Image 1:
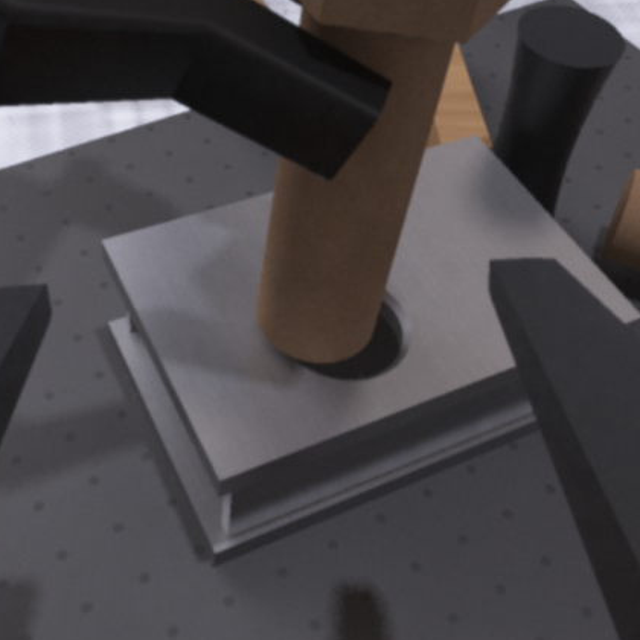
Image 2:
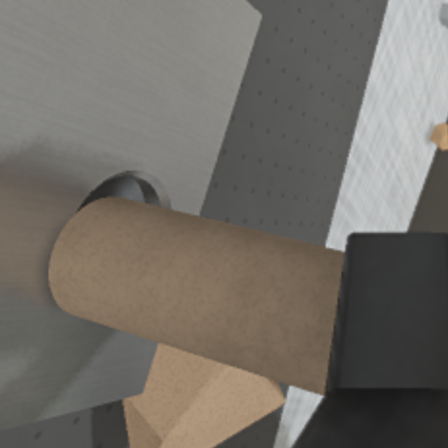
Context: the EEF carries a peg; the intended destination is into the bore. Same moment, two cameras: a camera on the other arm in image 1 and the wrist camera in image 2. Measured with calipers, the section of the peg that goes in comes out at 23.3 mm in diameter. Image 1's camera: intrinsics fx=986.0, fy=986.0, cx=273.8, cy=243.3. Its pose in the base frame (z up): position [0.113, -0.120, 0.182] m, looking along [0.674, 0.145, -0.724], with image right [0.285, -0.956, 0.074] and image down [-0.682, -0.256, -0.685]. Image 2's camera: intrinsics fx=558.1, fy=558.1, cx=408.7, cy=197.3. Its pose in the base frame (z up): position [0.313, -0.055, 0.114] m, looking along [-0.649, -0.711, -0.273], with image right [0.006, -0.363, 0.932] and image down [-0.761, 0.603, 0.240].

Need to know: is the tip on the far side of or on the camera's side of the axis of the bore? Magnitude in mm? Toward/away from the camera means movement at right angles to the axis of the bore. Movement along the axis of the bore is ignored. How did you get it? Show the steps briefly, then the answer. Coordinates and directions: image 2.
Image 2: tip at (104, 256), bore at (124, 234)
Image 1: tip at (315, 315), bore at (344, 325)
Let g be the gap along the axis, d the offset away from image 2's camera, and s the offset downward in image 2
s ≈ 5.0 mm
In image 2 it looks -1.7 mm out along the axis: 0.76 g + 0.65 d - 0.02 s = -1.7
In image 1 it looks 0.8 mm out along the axis: 0.64 g - 0.68 d - 0.36 s = 0.8
Solving: g = 0.6 mm, d = -3.2 mm
So: 3.2 mm to the camera's side
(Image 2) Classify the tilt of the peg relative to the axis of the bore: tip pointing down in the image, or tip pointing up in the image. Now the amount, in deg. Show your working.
Tip at (104, 256)
30 mm back along its center line: (239, 294)
If it were straight, that would be at (237, 302)
The difference has a component of 7.9 px up in the image
At about 5.89 px/mm, that's 7.9 / 5.89 = 1.3 mm
Its back end leans asin(1.3 / 30) = 2° that way, so its tip points down in the image
So: 2° down
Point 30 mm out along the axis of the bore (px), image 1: (366, 217)
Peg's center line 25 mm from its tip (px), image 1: (335, 223)
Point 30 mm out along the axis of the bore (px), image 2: (253, 277)
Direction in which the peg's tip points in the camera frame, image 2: [-0.94, -0.19, 0.27]
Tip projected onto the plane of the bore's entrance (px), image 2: (101, 255)
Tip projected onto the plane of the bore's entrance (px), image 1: (314, 317)
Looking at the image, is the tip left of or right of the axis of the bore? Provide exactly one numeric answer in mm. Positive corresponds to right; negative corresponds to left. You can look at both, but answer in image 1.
-5.9
